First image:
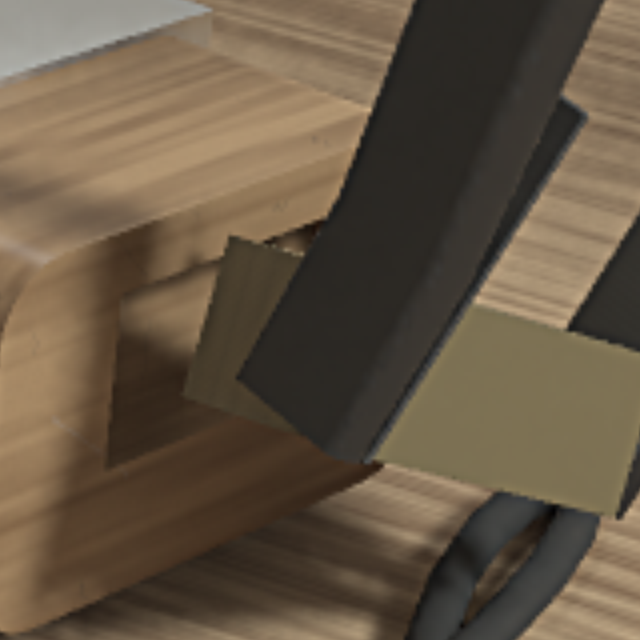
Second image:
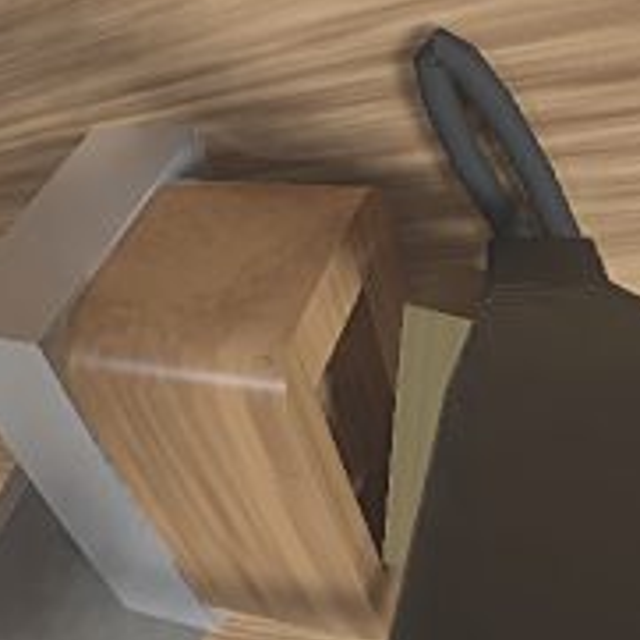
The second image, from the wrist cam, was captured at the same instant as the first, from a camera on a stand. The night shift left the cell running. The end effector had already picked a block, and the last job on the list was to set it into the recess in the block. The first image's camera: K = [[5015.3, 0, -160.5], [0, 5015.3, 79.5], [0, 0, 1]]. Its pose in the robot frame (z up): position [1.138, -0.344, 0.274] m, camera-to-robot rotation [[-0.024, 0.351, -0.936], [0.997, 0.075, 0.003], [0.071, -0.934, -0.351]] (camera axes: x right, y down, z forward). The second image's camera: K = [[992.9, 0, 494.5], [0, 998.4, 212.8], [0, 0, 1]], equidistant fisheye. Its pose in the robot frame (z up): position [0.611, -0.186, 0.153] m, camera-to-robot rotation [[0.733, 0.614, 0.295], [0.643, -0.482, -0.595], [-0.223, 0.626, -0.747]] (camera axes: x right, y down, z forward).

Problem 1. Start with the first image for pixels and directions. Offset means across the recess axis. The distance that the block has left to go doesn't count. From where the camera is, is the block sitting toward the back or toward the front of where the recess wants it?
back

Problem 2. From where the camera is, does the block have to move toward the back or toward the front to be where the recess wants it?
front

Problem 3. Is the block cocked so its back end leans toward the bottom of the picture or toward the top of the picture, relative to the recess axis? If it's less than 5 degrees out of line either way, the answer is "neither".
neither

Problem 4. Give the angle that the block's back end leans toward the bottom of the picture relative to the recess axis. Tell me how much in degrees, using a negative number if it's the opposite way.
-3

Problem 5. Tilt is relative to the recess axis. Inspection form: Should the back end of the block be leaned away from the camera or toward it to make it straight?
The back end should be leaned 9° away from the camera.

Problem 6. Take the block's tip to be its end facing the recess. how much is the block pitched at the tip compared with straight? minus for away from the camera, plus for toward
-9°
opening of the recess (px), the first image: (250, 329)

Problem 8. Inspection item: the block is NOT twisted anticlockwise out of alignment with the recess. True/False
True

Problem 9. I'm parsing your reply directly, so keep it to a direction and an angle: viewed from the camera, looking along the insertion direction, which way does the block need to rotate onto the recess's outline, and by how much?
counterclockwise 23°
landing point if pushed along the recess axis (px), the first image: (281, 326)
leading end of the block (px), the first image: (337, 349)
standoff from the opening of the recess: 7.3 mm
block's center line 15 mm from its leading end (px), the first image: (445, 384)

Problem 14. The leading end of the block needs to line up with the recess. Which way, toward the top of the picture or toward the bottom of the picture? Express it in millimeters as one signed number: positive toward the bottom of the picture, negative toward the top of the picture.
1.4

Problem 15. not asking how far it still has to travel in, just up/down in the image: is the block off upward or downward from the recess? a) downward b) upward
b
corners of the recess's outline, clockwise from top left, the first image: (121, 294), (389, 192), (369, 361), (104, 472)
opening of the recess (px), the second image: (373, 440)
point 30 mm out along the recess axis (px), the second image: (574, 463)
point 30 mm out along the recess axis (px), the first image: (485, 425)
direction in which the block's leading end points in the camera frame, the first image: [-0.65, -0.19, 0.73]
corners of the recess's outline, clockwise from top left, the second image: (362, 285), (418, 476), (385, 573), (314, 390)
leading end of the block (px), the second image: (416, 416)
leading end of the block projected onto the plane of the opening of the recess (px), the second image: (368, 410)

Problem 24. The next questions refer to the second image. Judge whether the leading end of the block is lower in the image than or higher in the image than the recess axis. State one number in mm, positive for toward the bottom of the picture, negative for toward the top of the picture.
-4.3

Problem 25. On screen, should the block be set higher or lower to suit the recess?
lower
